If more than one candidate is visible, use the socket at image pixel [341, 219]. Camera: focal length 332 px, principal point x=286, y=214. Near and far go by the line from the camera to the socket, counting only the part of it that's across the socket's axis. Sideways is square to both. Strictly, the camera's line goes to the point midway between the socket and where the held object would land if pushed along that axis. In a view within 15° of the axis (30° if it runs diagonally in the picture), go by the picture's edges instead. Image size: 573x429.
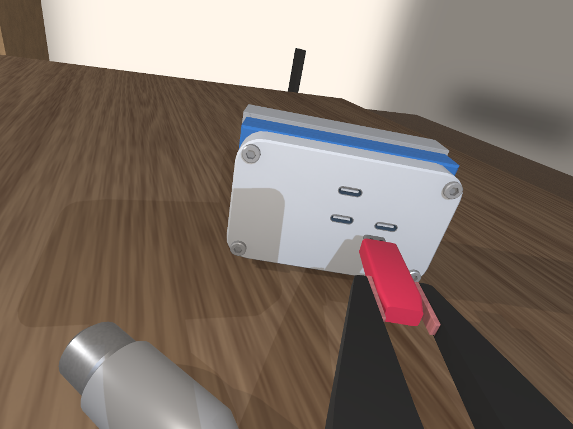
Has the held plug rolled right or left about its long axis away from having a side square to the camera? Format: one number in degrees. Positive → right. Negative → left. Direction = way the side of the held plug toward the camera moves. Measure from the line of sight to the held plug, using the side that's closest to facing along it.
33

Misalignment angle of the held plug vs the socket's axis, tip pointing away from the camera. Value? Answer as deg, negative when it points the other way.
3

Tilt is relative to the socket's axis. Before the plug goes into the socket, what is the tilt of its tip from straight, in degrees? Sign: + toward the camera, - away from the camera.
-3°

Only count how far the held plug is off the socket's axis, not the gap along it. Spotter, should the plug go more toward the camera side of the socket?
Yes

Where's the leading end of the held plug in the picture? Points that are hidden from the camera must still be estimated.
x=373, y=238

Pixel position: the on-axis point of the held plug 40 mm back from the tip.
x=401, y=312

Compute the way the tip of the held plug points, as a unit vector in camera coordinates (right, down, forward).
[0.05, -0.43, 0.90]

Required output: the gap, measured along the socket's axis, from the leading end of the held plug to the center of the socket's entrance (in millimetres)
7 mm

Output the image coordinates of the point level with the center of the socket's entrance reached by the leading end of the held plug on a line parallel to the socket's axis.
x=370, y=228

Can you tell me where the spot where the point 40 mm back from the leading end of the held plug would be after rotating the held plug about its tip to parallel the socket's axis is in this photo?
x=404, y=318

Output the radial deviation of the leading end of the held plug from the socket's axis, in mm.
12 mm
